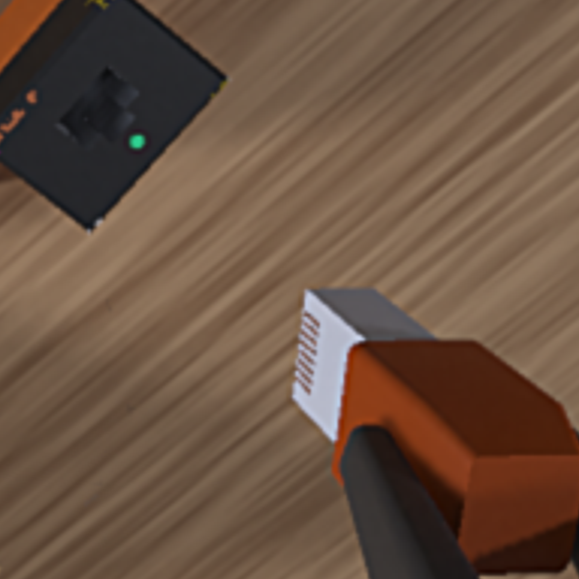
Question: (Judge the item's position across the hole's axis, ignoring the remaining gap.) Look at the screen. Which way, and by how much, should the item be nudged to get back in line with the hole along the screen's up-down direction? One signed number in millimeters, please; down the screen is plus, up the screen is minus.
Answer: -1.4 mm
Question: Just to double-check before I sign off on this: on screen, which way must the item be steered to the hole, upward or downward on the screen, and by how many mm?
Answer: Upward, 1.4 mm
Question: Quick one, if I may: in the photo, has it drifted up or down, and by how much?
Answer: Down, 1.4 mm
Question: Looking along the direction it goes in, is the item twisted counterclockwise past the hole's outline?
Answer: Yes.
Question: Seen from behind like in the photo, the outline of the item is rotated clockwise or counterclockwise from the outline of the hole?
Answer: counterclockwise
